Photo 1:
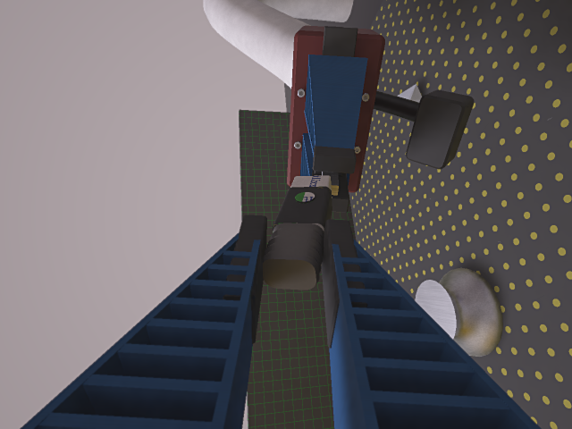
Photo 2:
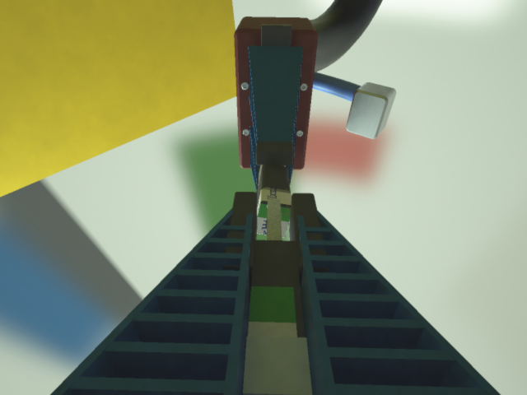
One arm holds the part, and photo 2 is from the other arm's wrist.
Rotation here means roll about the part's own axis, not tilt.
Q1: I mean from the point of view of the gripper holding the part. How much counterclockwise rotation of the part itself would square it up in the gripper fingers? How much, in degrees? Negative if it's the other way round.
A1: -10
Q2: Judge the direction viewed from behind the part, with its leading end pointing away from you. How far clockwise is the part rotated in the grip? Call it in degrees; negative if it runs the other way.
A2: -10
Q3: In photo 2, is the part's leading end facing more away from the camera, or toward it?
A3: Toward
